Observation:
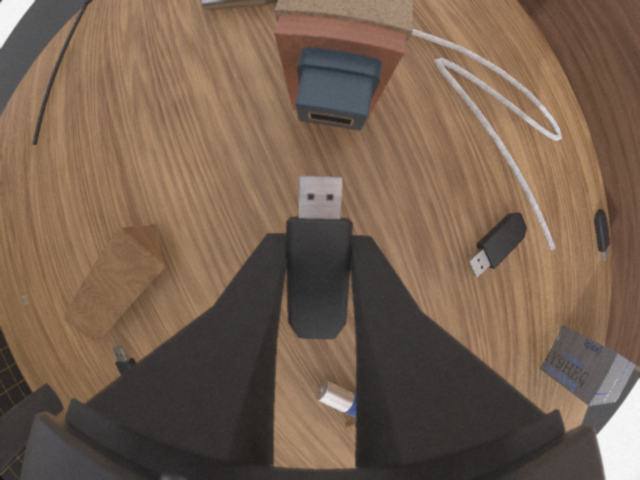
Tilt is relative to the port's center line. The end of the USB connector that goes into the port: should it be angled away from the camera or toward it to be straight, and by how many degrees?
Away from the camera, 6°

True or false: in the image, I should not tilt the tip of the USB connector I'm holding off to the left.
True

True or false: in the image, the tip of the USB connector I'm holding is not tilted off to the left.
False
